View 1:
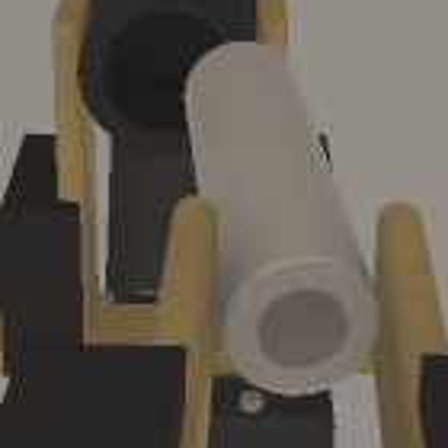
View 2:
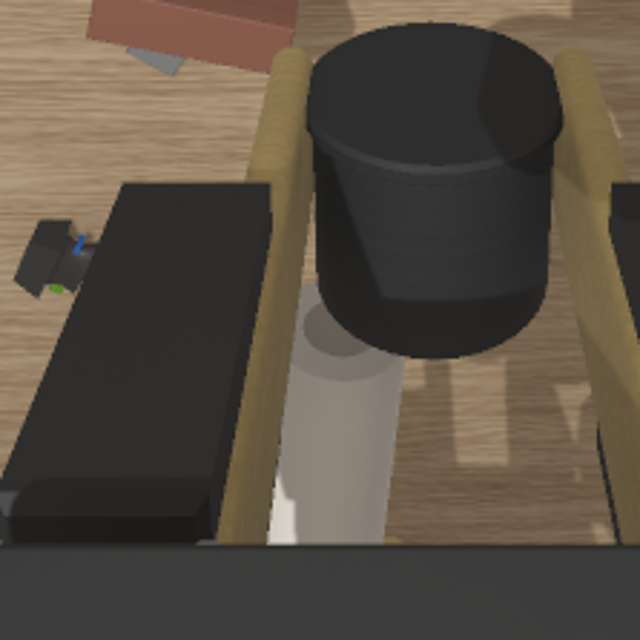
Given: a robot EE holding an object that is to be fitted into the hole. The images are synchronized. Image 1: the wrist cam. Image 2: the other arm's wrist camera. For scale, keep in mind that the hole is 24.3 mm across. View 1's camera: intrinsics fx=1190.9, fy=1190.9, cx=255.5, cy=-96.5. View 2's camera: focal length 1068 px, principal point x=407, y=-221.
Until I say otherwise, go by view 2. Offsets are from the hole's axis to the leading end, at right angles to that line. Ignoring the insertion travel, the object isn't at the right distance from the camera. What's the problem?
It's too far from the camera.
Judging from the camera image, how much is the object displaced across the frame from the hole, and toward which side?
13.4 mm toward the left
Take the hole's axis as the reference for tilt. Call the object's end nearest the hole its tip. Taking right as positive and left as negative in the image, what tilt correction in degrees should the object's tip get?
-6°
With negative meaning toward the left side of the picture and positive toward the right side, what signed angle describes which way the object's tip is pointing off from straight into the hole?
+6°
